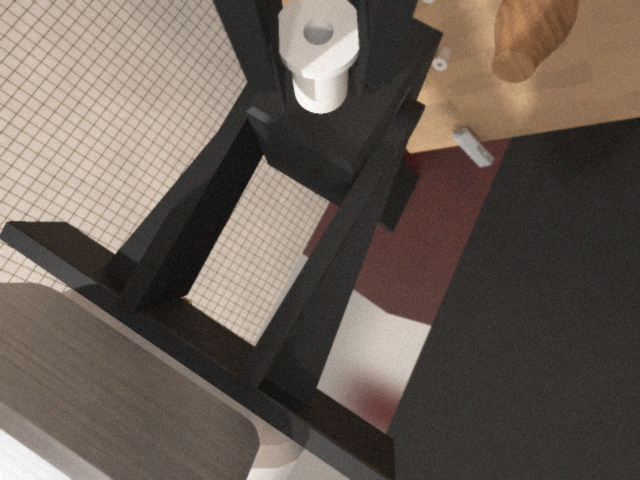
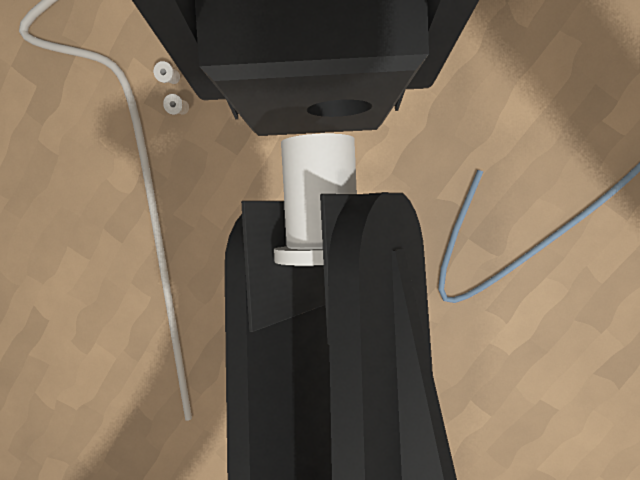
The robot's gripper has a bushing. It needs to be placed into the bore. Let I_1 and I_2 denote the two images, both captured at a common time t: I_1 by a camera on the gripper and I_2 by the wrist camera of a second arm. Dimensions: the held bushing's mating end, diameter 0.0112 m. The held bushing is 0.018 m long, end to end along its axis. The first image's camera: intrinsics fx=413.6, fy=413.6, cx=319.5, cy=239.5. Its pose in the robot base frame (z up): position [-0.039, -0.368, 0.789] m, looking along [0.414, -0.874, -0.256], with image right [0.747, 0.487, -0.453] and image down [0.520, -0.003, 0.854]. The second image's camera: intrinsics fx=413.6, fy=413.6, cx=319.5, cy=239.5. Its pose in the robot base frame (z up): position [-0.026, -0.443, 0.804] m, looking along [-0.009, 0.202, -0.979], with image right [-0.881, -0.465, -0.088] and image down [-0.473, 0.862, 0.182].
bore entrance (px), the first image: [328, 64]
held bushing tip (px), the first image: [320, 88]
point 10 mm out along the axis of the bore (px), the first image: [328, 36]
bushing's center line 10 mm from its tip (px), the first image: [319, 60]
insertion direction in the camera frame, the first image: [0.03, 0.17, 0.98]
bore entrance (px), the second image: [339, 108]
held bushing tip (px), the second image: [317, 141]
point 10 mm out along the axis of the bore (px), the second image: [342, 167]
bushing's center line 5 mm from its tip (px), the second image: [319, 174]
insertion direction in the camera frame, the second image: [-0.05, -1.00, -0.06]
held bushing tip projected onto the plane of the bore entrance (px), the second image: [315, 94]
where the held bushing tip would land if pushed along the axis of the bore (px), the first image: [321, 104]

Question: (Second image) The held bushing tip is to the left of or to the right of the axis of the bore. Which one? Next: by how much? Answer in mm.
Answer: 3.7 mm left

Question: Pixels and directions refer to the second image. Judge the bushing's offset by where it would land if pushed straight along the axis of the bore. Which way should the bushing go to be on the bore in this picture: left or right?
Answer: right

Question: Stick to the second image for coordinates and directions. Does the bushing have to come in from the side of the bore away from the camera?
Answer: No

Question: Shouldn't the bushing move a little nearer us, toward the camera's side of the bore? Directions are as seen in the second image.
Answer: No
